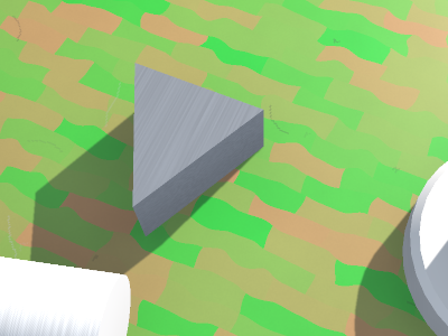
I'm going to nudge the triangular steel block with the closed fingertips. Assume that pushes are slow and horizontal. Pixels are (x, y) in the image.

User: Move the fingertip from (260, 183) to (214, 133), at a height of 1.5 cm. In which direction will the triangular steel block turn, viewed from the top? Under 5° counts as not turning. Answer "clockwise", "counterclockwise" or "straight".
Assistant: counterclockwise
